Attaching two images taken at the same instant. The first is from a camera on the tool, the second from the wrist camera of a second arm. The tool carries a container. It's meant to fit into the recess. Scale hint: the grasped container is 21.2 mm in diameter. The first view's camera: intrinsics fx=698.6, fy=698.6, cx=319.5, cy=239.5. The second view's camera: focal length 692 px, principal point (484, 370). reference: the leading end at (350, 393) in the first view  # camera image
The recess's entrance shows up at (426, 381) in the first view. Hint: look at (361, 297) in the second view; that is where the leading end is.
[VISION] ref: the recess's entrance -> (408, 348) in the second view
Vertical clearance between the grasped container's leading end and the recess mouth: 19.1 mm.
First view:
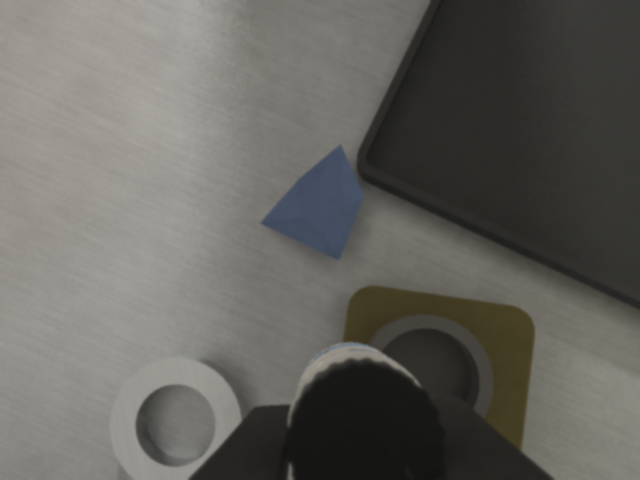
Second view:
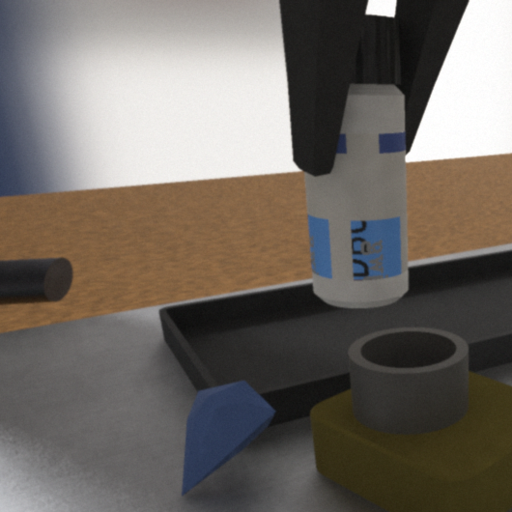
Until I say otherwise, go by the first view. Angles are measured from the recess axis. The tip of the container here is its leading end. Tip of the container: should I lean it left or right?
Right.
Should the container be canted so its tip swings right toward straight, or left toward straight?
Right
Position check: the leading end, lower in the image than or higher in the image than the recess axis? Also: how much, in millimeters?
lower, 0.7 mm
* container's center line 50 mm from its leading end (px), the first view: (362, 434)
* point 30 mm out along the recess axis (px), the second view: (404, 234)
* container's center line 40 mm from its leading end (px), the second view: (352, 109)
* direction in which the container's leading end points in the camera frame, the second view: [-0.02, 0.92, 0.38]
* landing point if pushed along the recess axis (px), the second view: (367, 373)
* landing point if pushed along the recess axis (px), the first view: (350, 384)
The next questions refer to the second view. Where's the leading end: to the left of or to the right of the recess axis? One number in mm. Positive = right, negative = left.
-10.6
